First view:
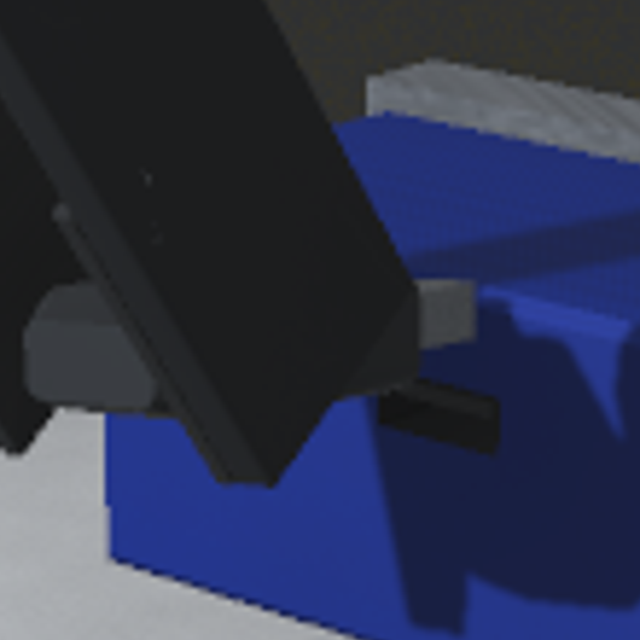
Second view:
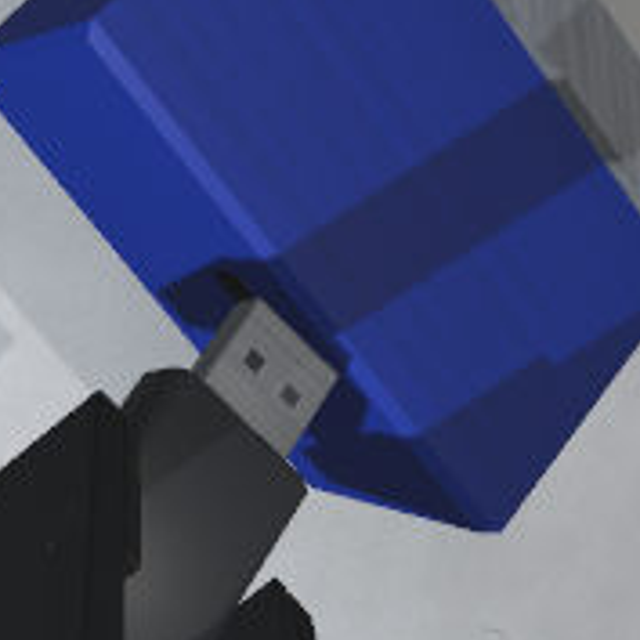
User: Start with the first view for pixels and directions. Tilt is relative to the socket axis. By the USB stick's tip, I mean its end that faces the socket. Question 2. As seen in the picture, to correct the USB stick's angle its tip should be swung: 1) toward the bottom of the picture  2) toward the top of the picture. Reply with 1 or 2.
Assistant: 2
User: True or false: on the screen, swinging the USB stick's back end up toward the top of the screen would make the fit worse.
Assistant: True
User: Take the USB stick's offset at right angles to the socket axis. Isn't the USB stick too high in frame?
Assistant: Yes
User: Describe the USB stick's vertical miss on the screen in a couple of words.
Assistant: Too far up
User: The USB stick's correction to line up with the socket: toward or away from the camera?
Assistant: Away
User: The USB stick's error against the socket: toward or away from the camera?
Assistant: Toward
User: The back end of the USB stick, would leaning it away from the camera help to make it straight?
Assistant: Yes
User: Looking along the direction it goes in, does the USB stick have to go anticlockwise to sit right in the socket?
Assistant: No
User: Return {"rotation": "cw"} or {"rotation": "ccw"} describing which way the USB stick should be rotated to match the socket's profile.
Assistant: {"rotation": "cw"}
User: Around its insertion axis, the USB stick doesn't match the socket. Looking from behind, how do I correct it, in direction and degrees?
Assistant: Clockwise by 7°
